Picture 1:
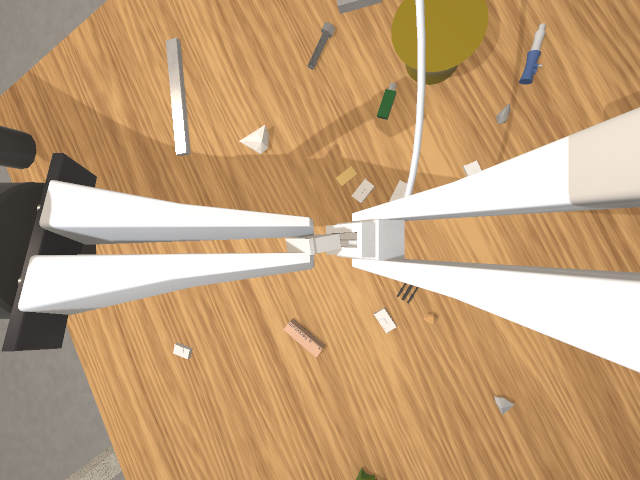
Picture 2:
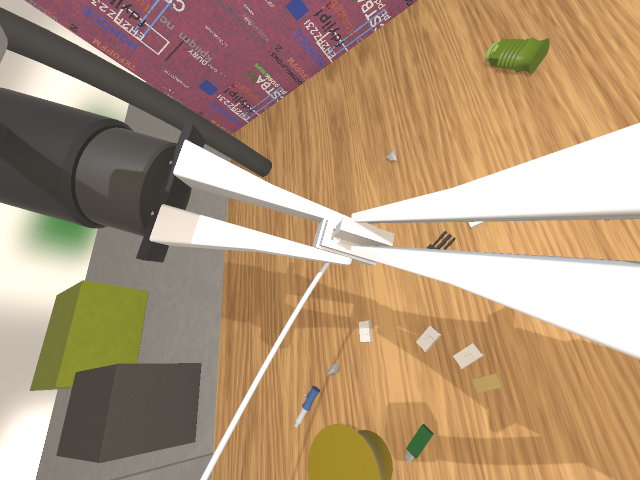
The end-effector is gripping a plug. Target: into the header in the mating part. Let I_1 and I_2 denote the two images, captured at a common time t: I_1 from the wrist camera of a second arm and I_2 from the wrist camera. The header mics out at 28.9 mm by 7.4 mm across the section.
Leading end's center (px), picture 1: (326, 240)
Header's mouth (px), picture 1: (341, 239)
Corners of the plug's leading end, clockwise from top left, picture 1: (313, 234), (339, 233), (341, 248), (315, 246)
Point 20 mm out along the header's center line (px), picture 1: (305, 239)
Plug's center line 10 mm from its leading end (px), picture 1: (308, 244)
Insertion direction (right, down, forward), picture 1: [0.91, 0.00, 0.42]
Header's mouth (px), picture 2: (354, 241)
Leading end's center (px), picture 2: (357, 238)
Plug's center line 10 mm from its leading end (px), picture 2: (363, 234)
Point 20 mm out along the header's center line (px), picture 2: (365, 238)
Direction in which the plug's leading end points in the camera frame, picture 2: [-0.22, 0.23, 0.95]
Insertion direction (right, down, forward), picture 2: [-0.20, 0.08, 0.98]
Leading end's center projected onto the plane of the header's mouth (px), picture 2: (352, 239)
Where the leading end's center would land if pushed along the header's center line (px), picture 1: (342, 240)
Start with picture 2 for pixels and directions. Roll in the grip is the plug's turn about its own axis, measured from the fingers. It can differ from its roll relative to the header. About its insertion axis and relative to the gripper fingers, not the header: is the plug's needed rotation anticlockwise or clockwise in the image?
anticlockwise
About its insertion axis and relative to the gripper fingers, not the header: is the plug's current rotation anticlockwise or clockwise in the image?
clockwise
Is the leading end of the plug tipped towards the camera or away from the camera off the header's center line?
Towards
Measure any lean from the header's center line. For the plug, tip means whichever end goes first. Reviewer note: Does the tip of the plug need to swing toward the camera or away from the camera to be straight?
The tip needs to swing 4° away from the camera.
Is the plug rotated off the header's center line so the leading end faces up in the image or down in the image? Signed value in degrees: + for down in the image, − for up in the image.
+8
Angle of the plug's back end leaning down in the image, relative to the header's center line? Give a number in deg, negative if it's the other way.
-8
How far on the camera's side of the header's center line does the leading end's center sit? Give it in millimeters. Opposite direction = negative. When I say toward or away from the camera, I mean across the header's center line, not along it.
+0.7
